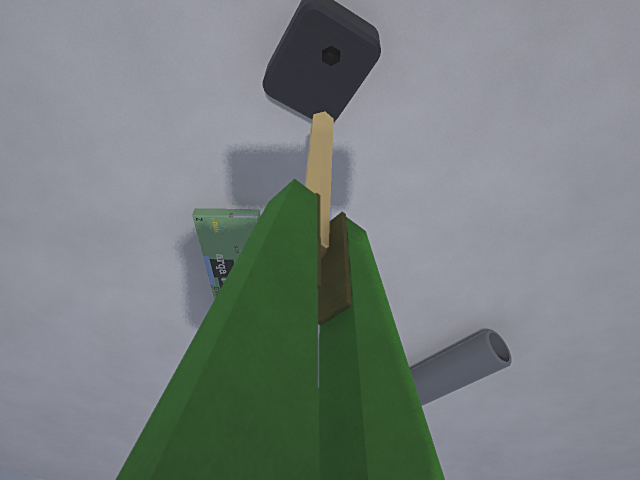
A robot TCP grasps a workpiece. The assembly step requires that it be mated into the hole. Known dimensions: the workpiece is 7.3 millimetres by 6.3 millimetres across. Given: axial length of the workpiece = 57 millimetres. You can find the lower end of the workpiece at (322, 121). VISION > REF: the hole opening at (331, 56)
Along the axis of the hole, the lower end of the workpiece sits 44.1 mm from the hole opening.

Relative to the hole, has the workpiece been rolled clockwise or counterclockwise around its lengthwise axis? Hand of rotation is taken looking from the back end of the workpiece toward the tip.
clockwise
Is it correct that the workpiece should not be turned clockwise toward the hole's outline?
Yes
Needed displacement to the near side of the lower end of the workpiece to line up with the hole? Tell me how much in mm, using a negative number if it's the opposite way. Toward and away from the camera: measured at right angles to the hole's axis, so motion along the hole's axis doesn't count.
2.4
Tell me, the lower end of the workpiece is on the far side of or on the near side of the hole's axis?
far side
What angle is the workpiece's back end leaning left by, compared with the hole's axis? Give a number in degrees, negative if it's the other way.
0
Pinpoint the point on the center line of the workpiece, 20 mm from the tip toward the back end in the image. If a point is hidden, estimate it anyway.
(319, 157)
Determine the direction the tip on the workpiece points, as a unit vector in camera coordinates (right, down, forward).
[0.04, -0.68, 0.73]
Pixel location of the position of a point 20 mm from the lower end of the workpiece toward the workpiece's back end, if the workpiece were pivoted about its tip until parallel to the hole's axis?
(319, 157)
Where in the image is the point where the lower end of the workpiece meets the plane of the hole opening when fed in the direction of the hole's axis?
(326, 62)
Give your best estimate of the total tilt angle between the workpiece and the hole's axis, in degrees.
0°
